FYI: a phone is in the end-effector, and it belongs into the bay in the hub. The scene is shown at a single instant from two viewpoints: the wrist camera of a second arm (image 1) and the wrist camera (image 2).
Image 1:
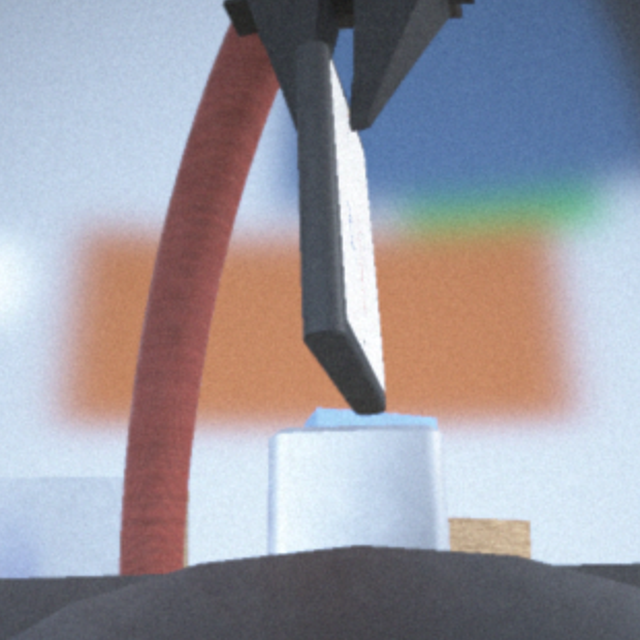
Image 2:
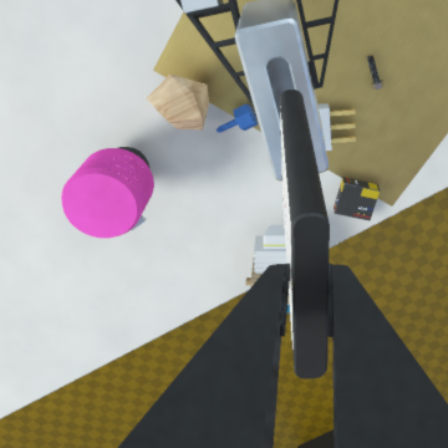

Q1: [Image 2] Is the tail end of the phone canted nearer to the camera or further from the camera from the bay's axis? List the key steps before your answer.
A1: If it were straight, the phone would be seen about 25° from end-on
It's seen about 23° from end-on
Its tail end leans 25 - 23 = 2° nearer to the camera, so its leading end points further from the camera
Answer: nearer
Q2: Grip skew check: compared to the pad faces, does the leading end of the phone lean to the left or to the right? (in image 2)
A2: left
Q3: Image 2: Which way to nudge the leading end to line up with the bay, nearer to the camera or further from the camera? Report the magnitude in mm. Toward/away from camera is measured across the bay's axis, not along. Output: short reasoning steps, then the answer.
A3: Image 2: leading end at [292, 151], bay at [289, 115]
Image 1: leading end at [351, 381], bay at [352, 490]
Let g be the gap along the axis, d the offset away from image 2's camera, and s the offset to the right in image 2
s ≈ 0.6 mm
In image 2 it looks 14.9 mm out along the axis: 0.37 g + 0.93 d = 14.9
In image 1 it looks 26.5 mm out along the axis: 0.97 g - 0.24 d - 0.05 s = 26.5
Solving: g = 28.5 mm, d = 4.7 mm
Answer: 4.7 mm nearer
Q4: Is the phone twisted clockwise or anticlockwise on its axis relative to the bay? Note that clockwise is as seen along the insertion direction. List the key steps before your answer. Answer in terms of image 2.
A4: Across its leading end, its midline runs from [282, 151] to [302, 150]
Matched to the bay, that would run from [283, 153] to [301, 148]
So it's rolled about 12° clockwise
Answer: clockwise
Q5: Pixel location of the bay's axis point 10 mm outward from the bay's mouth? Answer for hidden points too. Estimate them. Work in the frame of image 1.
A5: [351, 447]
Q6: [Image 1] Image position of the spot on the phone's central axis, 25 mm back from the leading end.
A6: [345, 293]
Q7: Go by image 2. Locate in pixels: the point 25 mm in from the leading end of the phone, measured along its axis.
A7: [295, 176]
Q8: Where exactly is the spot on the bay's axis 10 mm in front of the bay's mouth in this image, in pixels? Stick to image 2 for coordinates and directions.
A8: [290, 124]
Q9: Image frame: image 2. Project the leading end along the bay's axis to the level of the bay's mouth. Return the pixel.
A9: [291, 124]
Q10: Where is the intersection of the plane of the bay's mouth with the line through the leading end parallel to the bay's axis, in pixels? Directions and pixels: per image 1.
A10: [353, 495]
